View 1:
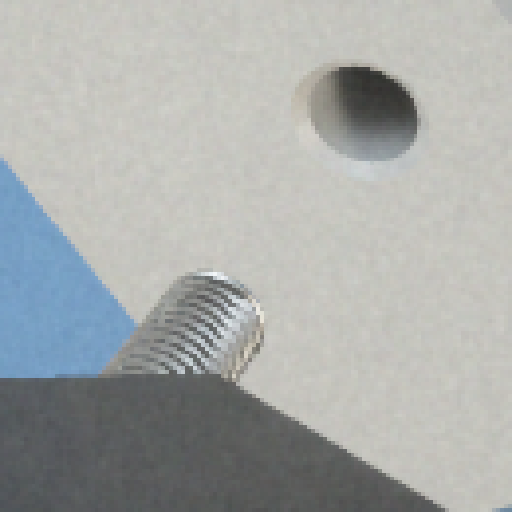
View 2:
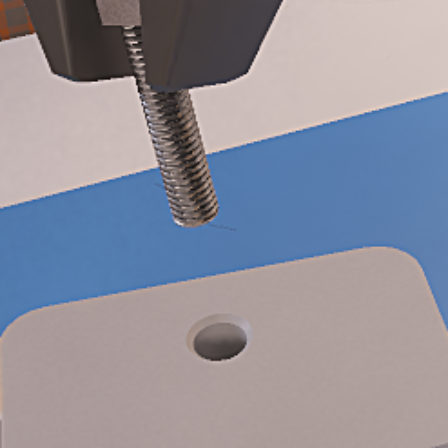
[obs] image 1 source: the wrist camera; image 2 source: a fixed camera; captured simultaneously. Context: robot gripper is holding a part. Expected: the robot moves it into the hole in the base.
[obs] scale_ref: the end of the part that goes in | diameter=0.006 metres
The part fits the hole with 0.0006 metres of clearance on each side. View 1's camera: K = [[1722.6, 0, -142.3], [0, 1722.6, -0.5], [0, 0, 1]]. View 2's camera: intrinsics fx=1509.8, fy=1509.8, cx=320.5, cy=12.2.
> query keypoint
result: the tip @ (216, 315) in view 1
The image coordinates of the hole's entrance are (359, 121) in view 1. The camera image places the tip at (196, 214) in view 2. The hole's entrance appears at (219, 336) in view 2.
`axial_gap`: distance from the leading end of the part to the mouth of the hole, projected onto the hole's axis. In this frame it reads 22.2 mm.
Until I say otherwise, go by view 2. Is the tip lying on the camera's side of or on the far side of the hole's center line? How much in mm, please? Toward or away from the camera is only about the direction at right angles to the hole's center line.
1.7 mm to the camera's side

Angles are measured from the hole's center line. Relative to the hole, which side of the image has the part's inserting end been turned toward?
Right

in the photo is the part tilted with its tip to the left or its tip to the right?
right

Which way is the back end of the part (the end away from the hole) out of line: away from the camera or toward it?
Away from the camera

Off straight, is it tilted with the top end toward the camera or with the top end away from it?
Top away

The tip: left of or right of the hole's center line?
Left

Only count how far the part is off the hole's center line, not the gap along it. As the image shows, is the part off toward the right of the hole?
No
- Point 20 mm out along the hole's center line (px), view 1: (261, 294)
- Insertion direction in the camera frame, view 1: [0.49, -0.44, 0.75]
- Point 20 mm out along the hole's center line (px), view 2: (203, 219)
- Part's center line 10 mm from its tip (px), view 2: (179, 148)
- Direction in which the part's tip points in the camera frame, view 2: [0.18, 0.87, 0.47]
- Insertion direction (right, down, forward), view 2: [0.06, 0.85, 0.52]
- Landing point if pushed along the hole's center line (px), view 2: (214, 346)
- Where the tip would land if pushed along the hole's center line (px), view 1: (331, 120)
